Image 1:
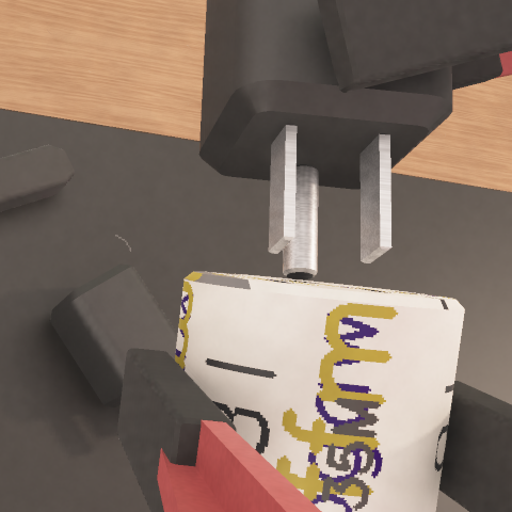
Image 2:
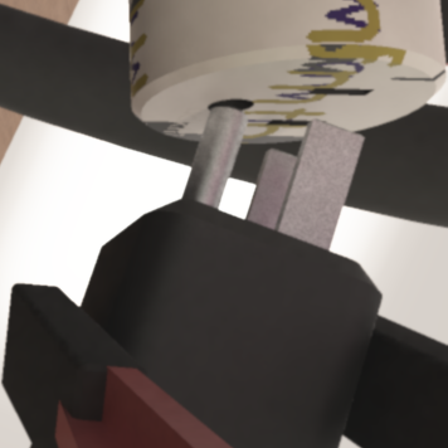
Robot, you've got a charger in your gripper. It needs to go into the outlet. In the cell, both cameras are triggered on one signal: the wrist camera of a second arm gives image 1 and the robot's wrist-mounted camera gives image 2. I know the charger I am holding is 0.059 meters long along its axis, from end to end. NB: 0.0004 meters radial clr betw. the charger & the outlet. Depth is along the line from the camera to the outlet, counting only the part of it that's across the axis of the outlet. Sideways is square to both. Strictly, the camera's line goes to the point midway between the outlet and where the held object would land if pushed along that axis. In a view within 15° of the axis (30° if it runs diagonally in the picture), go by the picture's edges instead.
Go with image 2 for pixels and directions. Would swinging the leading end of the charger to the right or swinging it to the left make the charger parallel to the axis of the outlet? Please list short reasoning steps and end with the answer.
Leading end at [274, 128]
30 mm back along its center line: [203, 346]
If it were straight, that would be at [289, 363]
The difference has a component of 83.0 px to the left
At about 8.83 px/mm, that's 83.0 / 8.83 = 9.4 mm
Its back end leans asin(9.4 / 30) = 18° that way, so its leading end points to the right
Final answer: left
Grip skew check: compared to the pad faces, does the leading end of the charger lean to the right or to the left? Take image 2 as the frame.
right
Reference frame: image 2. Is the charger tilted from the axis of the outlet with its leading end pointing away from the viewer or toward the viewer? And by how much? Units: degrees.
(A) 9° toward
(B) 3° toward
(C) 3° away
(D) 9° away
D
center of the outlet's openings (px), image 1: [313, 283]
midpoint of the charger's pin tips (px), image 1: [314, 263]
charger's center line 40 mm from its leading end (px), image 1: [317, 15]
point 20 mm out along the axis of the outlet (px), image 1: [332, 140]
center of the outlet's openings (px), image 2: [276, 107]
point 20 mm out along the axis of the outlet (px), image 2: [286, 260]
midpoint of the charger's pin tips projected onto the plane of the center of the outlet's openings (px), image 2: [273, 107]
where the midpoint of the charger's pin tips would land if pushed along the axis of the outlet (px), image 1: [311, 283]
